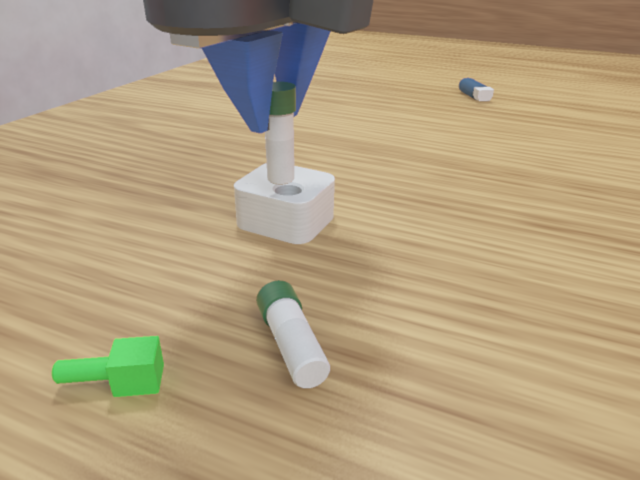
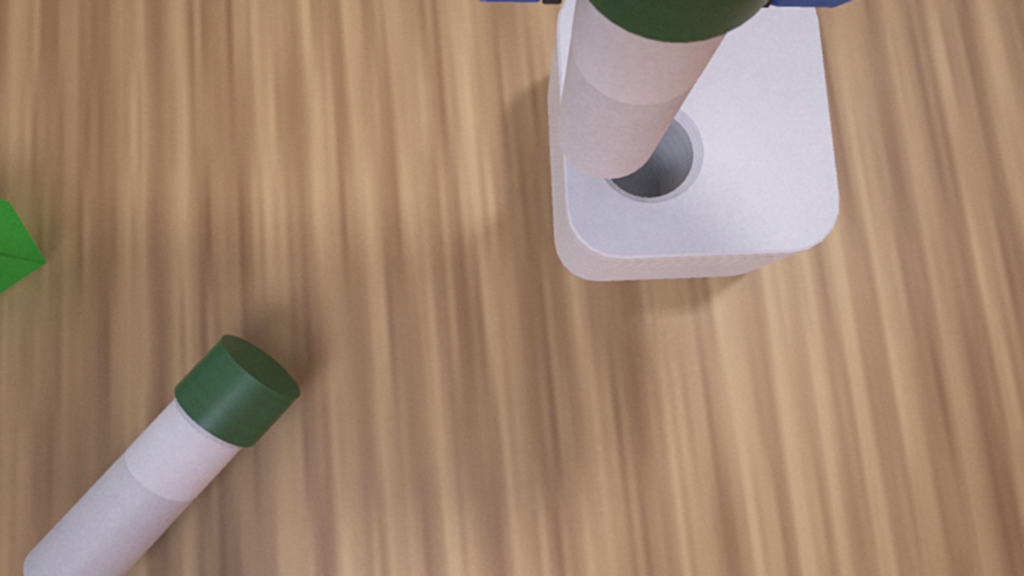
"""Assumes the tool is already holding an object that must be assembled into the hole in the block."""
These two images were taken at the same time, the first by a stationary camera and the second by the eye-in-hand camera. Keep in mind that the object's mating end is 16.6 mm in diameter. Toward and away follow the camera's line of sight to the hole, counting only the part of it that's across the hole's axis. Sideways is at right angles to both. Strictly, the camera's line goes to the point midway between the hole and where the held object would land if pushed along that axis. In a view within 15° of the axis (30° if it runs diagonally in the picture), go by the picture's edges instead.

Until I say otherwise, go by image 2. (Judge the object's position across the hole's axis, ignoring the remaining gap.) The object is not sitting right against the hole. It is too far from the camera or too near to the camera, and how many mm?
Too near to the camera, by 5.4 mm.

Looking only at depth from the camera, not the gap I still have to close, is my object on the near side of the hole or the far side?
It's on the near side.

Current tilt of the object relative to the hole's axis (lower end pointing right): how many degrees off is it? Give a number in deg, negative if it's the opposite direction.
1
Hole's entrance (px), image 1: (288, 188)
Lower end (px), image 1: (281, 179)
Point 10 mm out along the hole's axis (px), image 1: (288, 173)
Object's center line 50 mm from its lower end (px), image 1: (278, 97)
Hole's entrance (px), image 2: (649, 150)
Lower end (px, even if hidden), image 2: (606, 133)
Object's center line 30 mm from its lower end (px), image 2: (645, 26)
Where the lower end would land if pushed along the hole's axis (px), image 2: (597, 155)
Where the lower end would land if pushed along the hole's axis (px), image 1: (281, 194)

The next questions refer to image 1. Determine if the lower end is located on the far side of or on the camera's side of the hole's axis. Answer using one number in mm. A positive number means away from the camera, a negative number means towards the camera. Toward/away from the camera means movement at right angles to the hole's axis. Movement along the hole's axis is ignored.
-8.6

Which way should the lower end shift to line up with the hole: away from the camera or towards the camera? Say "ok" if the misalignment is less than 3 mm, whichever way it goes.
Away
